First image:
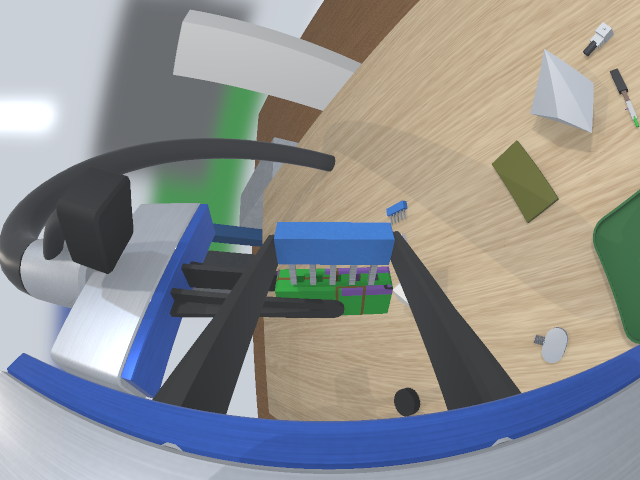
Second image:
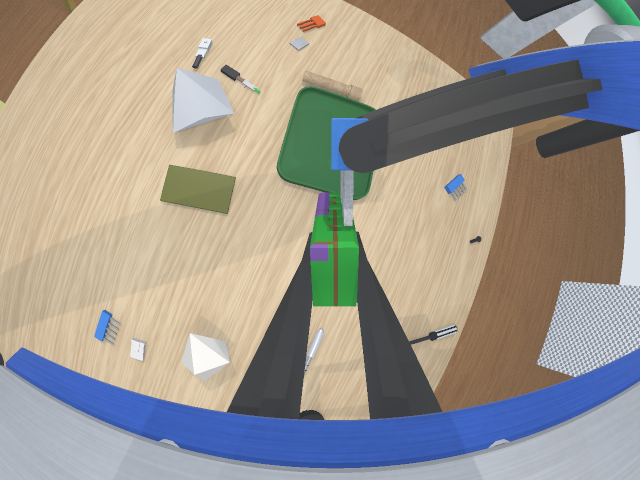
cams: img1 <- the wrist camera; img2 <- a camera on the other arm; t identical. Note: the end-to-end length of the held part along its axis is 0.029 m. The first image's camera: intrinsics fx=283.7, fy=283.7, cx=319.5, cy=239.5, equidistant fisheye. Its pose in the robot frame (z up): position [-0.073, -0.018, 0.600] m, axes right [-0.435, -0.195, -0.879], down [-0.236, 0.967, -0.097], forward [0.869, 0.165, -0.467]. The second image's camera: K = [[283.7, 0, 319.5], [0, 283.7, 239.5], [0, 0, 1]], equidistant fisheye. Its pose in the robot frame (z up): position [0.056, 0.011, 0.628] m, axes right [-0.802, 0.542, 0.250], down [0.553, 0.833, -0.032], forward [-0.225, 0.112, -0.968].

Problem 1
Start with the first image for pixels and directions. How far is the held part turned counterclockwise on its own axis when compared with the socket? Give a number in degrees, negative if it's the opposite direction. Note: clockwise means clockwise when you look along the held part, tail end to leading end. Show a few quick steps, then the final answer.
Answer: Across its leading end, its midline runs from (291, 282) to (373, 282)
Matched to the socket, that would run from (291, 282) to (373, 282)
So it's rolled about 0°
Answer: 0
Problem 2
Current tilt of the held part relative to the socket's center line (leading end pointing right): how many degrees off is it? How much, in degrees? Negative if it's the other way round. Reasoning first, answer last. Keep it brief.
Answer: Leading end at (332, 282)
20 mm back along its center line: (333, 248)
If it were straight, that would be at (331, 248)
The difference has a component of 2.5 px right
At about 2.73 px/mm, that's 2.5 / 2.73 = 0.9 mm
Its tail end leans asin(0.9 / 20) = 3° that way, so its leading end points left
Answer: -3
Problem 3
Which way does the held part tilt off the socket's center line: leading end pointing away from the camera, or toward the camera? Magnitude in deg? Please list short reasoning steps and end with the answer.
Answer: Leading end at (332, 282)
20 mm back along its center line: (333, 248)
If it were straight, that would be at (331, 248)
The difference has a component of 0.5 px toward the camera
At about 1.88 px/mm, that's 0.5 / 1.88 = 0.3 mm
Its tail end leans asin(0.3 / 20) = 1° that way, so its leading end points away from the camera
Answer: away, 1°
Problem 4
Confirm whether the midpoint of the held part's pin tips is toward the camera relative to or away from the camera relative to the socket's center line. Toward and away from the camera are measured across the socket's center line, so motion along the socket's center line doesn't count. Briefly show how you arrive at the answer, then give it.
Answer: The first image: leading end at (332, 282), socket at (336, 277)
The second image: leading end at (345, 208), socket at (334, 209)
Let g be the gap along the axis, d the offset away from the first image's camera, and s the offset to the right in the first image
s ≈ -1.9 mm
In the first image it looks -2.1 mm out along the axis: 0.65 g + 0.76 d + 0.01 s = -2.1
In the second image it looks 0.4 mm out along the axis: 0.95 g + 0.33 s = 0.4
Solving: g = 1.1 mm, d = -3.7 mm
Answer: toward
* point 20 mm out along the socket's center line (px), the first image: (336, 243)
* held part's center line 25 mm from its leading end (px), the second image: (345, 132)
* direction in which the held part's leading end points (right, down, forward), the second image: [0.02, 0.92, 0.38]
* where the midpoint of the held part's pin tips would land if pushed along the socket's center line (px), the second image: (345, 211)
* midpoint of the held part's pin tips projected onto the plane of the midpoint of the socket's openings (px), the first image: (332, 284)
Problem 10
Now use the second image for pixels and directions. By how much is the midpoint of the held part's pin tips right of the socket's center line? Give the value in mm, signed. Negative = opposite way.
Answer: 3.7
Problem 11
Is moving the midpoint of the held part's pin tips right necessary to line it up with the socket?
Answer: no
